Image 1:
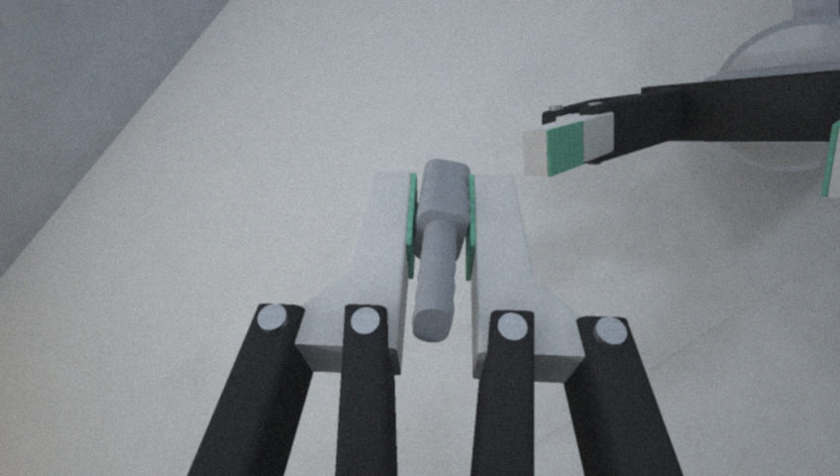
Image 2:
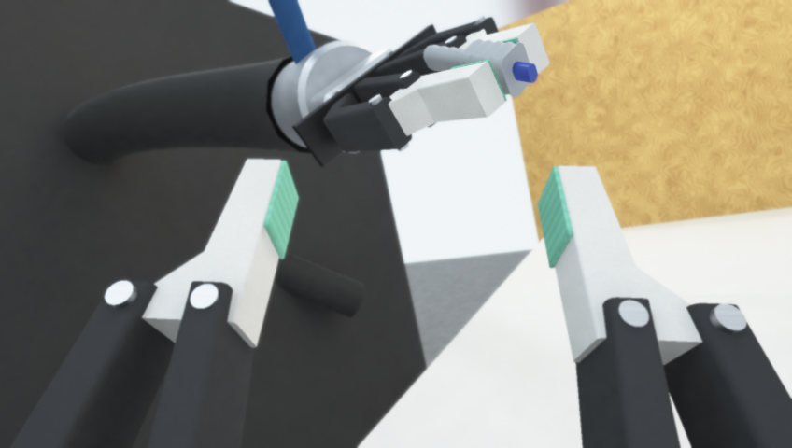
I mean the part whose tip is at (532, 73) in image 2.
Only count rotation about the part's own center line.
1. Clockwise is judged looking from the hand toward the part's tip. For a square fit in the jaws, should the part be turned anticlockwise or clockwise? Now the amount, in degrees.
anticlockwise, 9°
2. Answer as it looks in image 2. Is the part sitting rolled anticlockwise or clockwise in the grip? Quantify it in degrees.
anticlockwise, 9°
